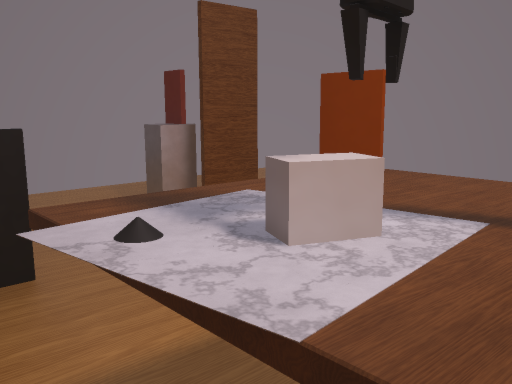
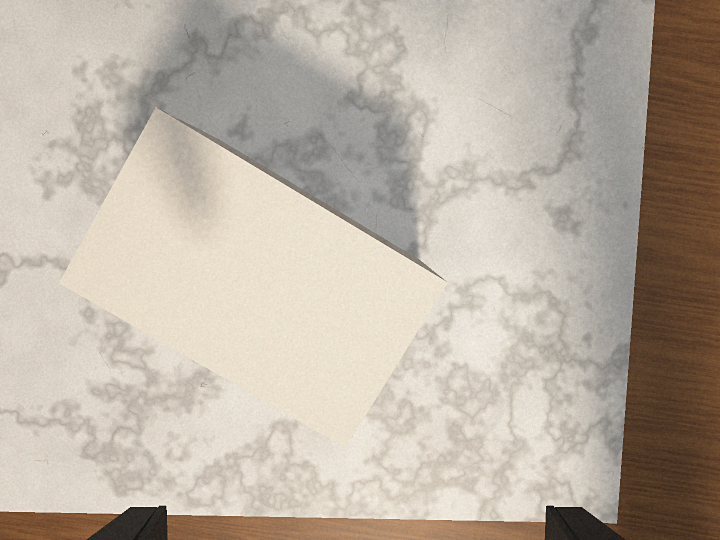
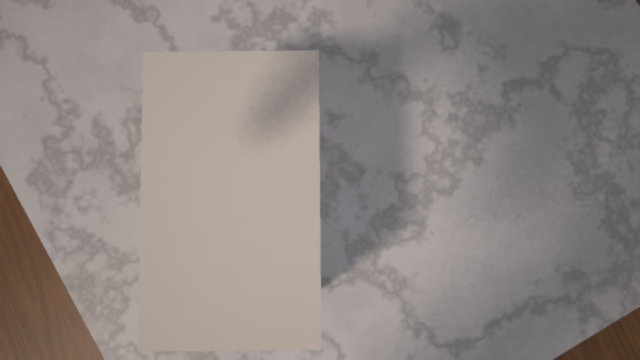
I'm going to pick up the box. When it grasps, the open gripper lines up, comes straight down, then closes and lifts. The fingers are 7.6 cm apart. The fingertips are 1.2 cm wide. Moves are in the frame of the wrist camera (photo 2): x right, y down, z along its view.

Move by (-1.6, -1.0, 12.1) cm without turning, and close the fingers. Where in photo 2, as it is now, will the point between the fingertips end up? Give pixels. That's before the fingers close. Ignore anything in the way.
(318, 374)

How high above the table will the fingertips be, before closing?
4.5 cm

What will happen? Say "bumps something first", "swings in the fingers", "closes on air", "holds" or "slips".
slips

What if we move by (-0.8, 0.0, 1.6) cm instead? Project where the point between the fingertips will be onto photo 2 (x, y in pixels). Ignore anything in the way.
(323, 502)

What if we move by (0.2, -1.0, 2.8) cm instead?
(364, 442)
